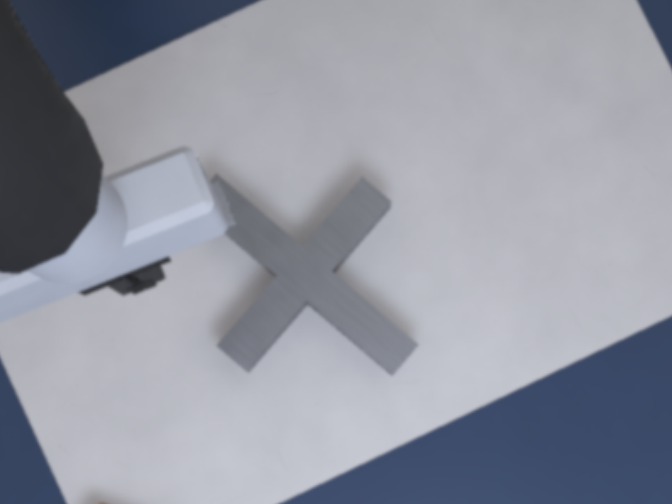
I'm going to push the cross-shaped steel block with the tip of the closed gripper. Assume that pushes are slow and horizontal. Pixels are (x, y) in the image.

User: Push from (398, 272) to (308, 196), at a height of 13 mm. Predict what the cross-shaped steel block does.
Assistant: It slides, and turns counterclockwise by about 35° (seen from above).
